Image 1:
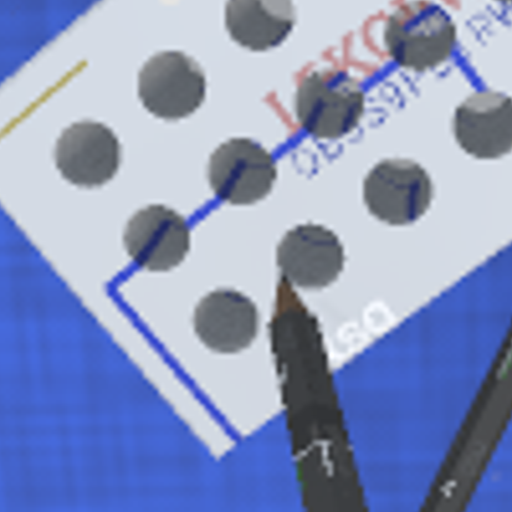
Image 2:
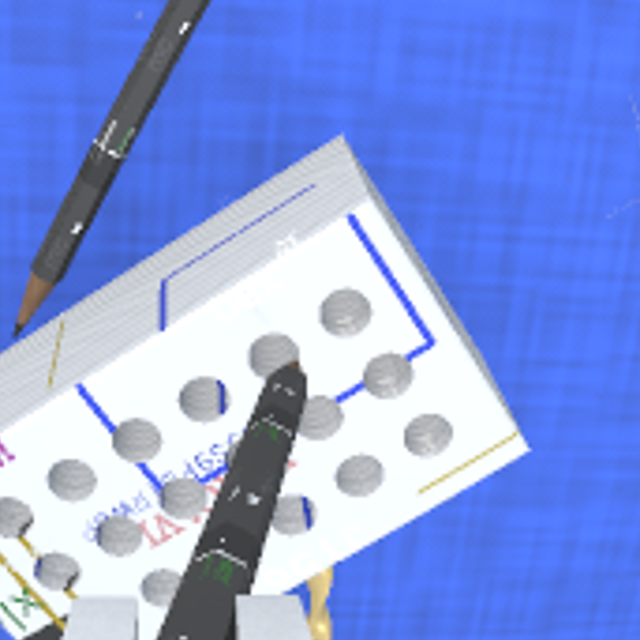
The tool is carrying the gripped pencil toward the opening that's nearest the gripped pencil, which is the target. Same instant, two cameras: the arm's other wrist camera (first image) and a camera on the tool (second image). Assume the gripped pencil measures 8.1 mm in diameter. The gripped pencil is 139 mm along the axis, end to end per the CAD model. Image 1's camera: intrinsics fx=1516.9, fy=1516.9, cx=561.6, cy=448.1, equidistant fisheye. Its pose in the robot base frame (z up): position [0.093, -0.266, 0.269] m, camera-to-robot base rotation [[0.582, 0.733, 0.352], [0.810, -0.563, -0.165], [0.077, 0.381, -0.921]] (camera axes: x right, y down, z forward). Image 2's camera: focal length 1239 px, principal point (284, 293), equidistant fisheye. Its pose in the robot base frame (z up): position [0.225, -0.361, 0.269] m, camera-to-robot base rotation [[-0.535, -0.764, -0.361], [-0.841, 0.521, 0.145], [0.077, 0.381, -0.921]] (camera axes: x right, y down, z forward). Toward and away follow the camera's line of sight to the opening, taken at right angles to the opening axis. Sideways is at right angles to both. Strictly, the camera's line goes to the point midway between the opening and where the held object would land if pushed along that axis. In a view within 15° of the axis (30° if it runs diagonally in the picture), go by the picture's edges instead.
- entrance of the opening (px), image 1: (310, 257)
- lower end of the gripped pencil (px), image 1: (281, 276)
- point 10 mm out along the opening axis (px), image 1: (304, 275)
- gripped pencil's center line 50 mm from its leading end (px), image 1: (323, 459)
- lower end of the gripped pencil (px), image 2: (296, 361)
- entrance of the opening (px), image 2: (274, 357)
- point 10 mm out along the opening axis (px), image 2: (277, 379)
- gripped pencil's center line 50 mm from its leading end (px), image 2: (268, 440)
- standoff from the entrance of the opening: 4.9 mm
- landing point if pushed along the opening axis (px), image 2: (294, 350)
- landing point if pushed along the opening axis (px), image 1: (285, 267)
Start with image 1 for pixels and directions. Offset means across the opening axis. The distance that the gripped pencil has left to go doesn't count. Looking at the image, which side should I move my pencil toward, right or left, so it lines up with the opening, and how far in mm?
Right, 3.1 mm
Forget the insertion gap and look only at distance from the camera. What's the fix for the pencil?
Move it toward the camera.
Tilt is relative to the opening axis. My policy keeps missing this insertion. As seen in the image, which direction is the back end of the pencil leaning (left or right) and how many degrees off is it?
Right, 13.6 degrees
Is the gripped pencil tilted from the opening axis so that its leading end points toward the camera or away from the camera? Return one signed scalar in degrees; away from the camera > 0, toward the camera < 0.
-6.4
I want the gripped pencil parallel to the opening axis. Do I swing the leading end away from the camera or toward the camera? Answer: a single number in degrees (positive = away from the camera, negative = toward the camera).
6.4
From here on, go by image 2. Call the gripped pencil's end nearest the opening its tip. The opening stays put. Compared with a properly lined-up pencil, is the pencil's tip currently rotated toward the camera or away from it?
The tip is rotated 12.8° away from the camera.
